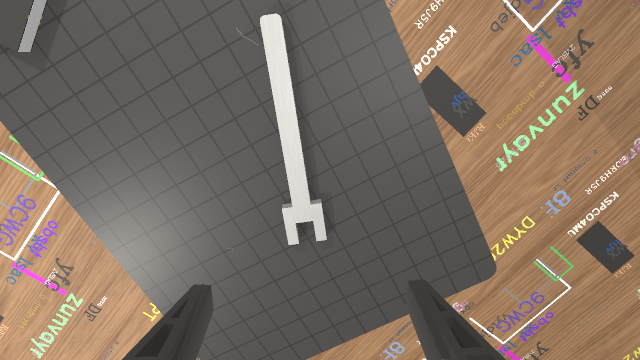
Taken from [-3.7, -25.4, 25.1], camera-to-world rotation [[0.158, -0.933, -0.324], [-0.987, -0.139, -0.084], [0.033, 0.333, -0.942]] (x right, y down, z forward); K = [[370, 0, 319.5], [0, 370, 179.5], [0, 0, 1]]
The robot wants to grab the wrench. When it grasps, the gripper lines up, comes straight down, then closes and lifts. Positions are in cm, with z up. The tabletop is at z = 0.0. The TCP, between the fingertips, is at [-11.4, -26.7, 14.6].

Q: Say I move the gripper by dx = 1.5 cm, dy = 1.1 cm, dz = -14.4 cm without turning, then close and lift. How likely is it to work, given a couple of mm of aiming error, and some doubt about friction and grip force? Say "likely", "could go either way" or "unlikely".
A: likely

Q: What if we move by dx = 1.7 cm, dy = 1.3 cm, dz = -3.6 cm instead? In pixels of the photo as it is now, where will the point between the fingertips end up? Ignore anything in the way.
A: [283, 201]

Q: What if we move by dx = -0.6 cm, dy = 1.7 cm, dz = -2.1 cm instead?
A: [263, 269]

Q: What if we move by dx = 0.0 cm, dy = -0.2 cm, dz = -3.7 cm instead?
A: [314, 242]

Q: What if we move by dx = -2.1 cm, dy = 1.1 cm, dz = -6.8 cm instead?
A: [282, 244]

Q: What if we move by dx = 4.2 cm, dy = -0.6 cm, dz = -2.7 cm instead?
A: [342, 157]

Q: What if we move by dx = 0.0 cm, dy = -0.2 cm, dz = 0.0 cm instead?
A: [315, 295]

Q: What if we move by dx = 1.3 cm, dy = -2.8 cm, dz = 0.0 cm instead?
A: [399, 271]
